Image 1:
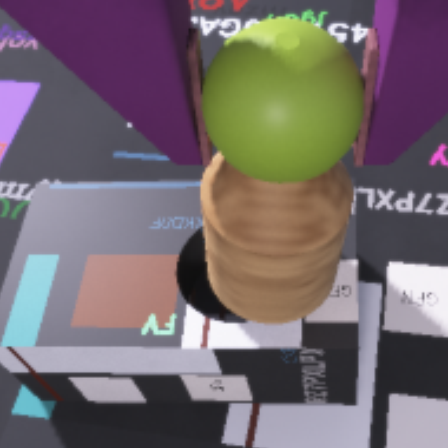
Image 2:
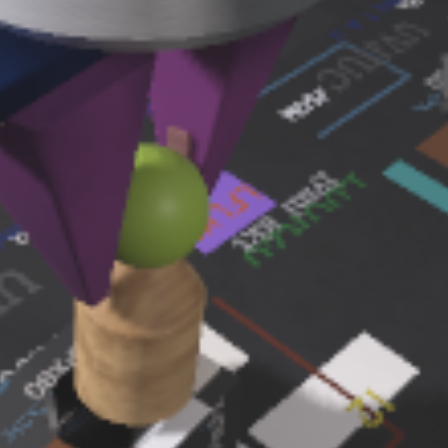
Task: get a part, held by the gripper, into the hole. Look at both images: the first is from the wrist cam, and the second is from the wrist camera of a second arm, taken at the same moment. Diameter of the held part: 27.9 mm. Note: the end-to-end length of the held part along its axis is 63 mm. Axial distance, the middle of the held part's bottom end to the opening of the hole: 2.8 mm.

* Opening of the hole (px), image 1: [239, 265]
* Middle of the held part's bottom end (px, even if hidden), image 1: [272, 266]
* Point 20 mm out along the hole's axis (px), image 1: [226, 212]
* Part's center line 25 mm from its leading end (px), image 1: [276, 199]
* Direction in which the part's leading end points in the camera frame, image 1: [-0.05, 0.56, 0.83]
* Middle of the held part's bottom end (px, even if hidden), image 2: [134, 381]
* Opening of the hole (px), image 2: [107, 404]
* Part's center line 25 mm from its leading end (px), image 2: [140, 302]
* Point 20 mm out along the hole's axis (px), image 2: [101, 349]
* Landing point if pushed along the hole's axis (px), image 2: [135, 388]
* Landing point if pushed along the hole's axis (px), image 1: [273, 272]

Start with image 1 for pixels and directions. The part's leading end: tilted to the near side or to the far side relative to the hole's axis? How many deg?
3° to the far side

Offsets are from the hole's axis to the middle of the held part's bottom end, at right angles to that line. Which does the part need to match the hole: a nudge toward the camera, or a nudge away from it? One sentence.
It needs a nudge away from the camera.

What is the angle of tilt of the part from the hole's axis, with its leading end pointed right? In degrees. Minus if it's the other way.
-6

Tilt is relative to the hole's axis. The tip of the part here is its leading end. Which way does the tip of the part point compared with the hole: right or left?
Left

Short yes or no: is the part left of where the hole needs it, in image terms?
No

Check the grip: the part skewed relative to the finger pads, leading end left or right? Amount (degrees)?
3° left

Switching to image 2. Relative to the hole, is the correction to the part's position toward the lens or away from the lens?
Toward the lens

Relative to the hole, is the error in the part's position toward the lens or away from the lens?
Away from the lens
